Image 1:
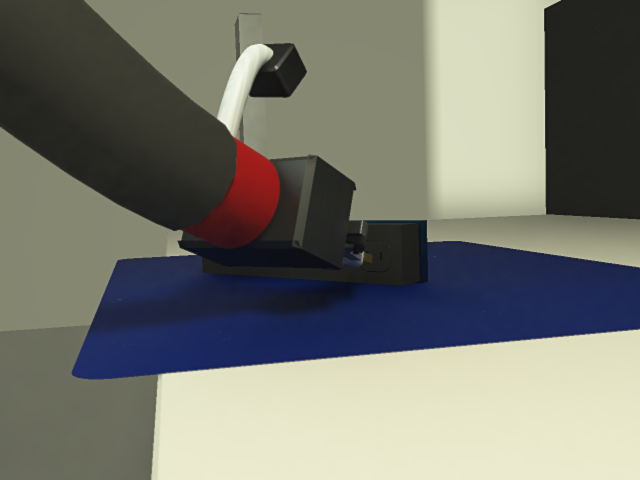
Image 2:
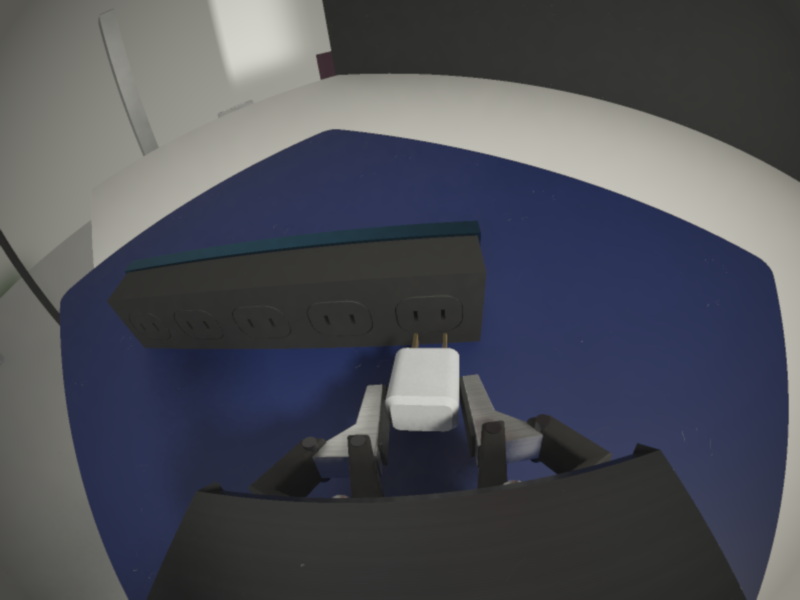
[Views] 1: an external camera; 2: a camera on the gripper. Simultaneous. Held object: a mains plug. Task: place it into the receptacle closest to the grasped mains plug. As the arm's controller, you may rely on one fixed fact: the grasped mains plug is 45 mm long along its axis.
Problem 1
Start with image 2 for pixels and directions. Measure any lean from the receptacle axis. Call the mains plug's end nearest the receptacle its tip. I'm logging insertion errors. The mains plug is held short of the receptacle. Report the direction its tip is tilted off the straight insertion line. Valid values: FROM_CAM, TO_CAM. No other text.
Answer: FROM_CAM

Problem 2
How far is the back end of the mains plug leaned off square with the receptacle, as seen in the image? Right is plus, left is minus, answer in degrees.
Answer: -5°
